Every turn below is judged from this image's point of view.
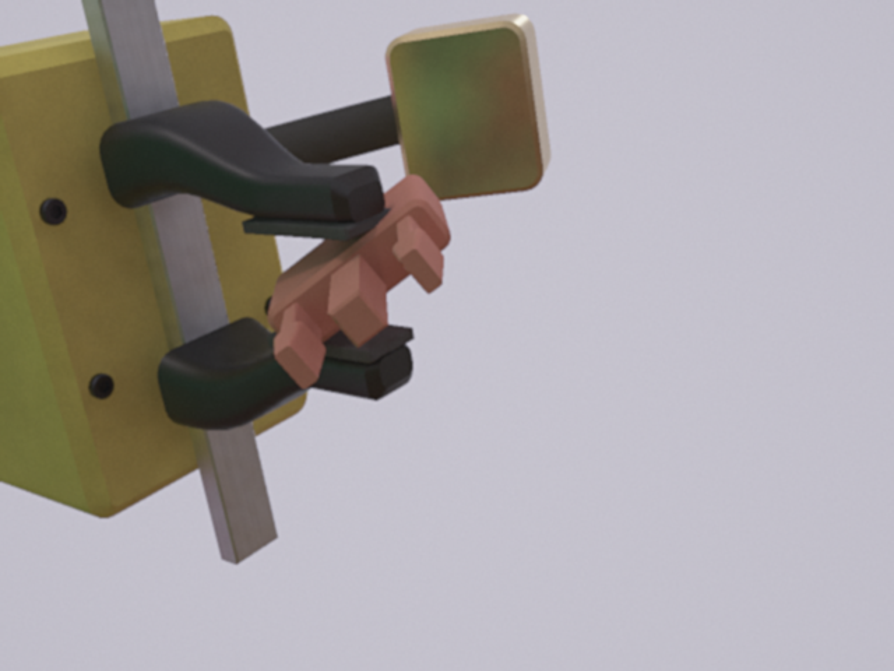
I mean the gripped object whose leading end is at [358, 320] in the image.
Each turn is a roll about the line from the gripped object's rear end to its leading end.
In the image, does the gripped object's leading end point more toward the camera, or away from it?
Toward

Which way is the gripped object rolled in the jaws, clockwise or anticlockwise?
Anticlockwise
